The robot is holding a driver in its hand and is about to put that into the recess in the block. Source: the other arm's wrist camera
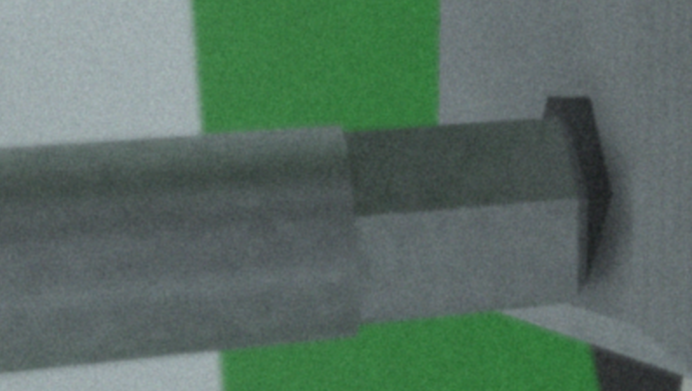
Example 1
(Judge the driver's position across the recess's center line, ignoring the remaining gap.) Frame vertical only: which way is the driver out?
Toward the bottom
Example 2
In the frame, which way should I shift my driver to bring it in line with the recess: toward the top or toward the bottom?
top
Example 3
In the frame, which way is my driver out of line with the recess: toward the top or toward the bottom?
bottom
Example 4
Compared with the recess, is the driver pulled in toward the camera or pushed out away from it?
Pulled in
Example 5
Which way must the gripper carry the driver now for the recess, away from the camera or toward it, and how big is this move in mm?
Away from the camera, 2.5 mm.
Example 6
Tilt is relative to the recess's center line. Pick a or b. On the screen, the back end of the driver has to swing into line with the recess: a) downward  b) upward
b
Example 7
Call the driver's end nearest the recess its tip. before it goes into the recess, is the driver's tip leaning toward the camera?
yes
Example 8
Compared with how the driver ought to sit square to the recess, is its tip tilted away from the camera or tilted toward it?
Toward it
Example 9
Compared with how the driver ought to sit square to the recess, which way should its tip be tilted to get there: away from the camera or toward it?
Away from the camera
